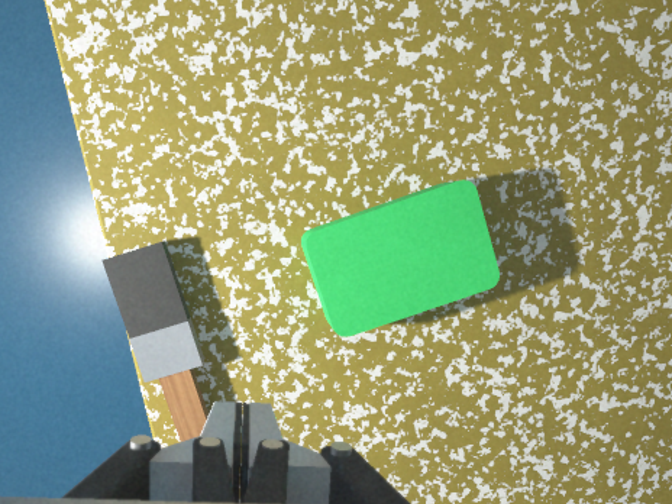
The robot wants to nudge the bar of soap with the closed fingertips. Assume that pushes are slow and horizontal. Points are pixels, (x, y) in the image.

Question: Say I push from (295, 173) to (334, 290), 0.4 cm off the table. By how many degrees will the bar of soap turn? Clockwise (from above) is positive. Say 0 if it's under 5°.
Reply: -41
